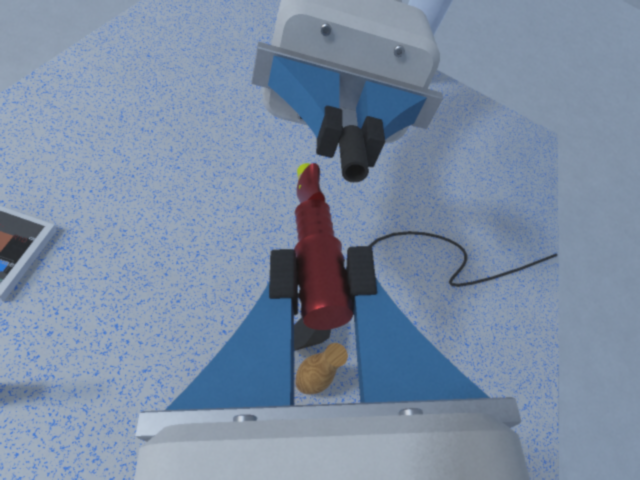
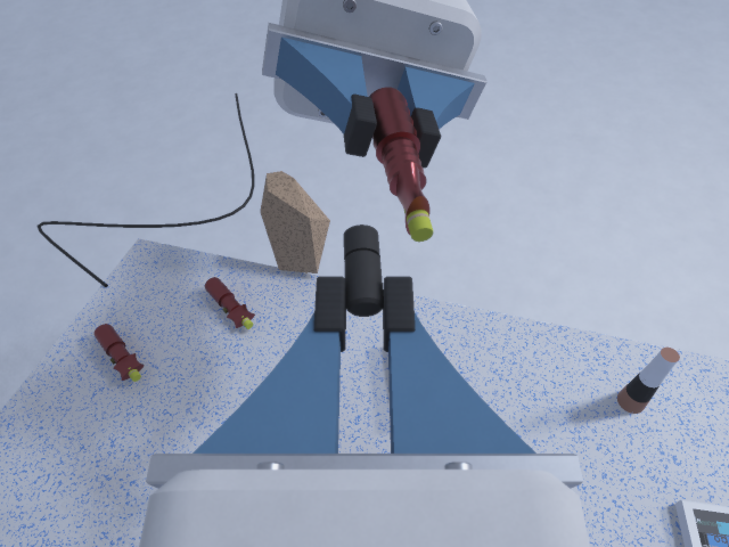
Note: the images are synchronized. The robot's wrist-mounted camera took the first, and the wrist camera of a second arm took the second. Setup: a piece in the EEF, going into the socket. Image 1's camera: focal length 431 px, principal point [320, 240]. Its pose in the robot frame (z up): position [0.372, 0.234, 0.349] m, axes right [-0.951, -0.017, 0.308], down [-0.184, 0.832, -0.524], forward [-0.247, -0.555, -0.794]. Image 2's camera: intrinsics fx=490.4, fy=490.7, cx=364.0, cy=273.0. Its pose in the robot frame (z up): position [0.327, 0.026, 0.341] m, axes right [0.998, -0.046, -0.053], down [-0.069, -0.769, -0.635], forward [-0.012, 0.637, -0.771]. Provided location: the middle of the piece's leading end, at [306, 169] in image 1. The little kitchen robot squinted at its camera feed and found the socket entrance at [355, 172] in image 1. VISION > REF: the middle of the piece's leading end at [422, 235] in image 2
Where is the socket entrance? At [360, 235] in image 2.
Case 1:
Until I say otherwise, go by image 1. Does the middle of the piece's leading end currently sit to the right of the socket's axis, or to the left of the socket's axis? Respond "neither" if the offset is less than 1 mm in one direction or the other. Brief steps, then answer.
Tip at [306, 169], socket at [355, 172]
Gap along the axis ≈ 0.9 mm
Pushed straight in, it lands at [306, 168]
Its miss has a component of 48.8 px to the left
Scale that way ≈ 2.72 px/mm
Offset = 48.8 / 2.72 = 17.9 mm
Final answer: left
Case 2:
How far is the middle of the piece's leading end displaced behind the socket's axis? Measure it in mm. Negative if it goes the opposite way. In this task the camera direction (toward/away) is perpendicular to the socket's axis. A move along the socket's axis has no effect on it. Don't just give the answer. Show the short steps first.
Image 1: tip at [306, 169], socket at [355, 172]
Image 2: tip at [422, 235], socket at [360, 235]
Let g be the gap along the axis, d the offset away from image 1's camera, and s the offset to the right in image 1
s ≈ -17.9 mm
In image 1 it looks -3.4 mm out along the axis: 0.64 g + 0.76 d + 0.07 s = -3.4
In image 2 it looks -1.0 mm out along the axis: 0.81 g - 0.55 d + 0.21 s = -1.0
Solving: g = 0.9 mm, d = -3.6 mm
Final answer: -3.6
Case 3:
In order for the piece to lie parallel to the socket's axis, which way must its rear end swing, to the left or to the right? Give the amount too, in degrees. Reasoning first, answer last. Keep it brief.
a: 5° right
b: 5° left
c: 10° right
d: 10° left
Tip at [306, 169]
50 mm back along its center line: [323, 286]
If it were straight, that would be at [307, 281]
The difference has a component of 15.4 px to the right
At about 3.44 px/mm, that's 15.4 / 3.44 = 4.5 mm
Its rear end leans asin(4.5 / 50) = 5° that way, so its tip points to the left
Final answer: b
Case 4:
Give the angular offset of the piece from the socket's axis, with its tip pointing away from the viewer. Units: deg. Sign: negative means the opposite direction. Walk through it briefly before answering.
Tip at [306, 169]
50 mm back along its center line: [323, 286]
If it were straight, that would be at [307, 281]
The difference has a component of 7.1 px away from the viewer
At about 2.03 px/mm, that's 7.1 / 2.03 = 3.5 mm
Its rear end leans asin(3.5 / 50) = 4° that way, so its tip points toward the viewer
Final answer: -4
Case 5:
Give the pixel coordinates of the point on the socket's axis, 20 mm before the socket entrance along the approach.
[360, 210]
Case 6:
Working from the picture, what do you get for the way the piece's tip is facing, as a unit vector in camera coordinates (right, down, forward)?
[-0.12, -0.78, 0.61]
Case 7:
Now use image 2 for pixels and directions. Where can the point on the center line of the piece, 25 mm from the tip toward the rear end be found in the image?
[405, 174]
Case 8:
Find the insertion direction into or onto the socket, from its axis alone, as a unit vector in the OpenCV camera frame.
[0.05, 0.85, -0.52]
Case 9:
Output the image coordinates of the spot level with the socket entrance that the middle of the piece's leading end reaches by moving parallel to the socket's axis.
[422, 237]
